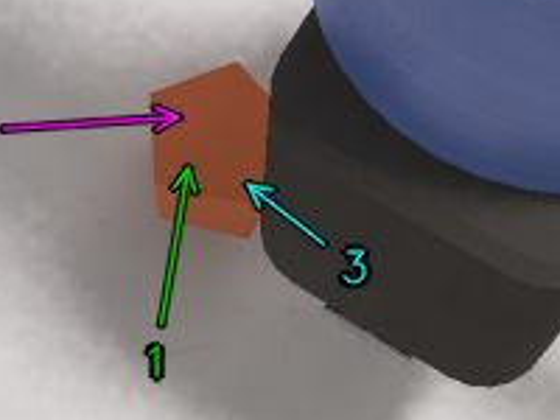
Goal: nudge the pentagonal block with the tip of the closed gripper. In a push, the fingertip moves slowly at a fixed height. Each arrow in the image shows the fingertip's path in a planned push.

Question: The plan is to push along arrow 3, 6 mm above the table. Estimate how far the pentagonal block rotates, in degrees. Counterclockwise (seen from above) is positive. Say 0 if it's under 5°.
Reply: 0
